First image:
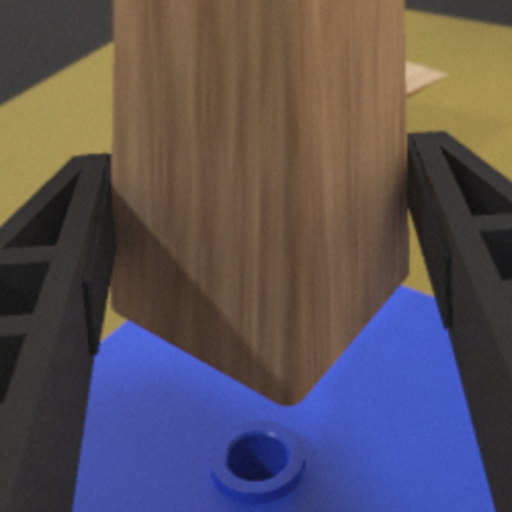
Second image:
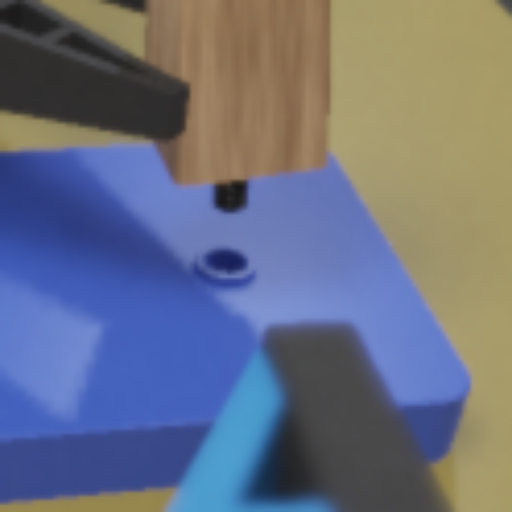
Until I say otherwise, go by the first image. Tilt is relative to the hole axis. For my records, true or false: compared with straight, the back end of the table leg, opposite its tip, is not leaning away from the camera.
True
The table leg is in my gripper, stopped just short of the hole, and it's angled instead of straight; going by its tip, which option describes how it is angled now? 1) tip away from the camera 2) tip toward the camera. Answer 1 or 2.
1
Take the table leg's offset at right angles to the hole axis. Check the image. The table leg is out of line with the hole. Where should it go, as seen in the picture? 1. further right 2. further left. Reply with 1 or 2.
2
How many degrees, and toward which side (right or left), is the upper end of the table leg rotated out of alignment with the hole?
2° to the right
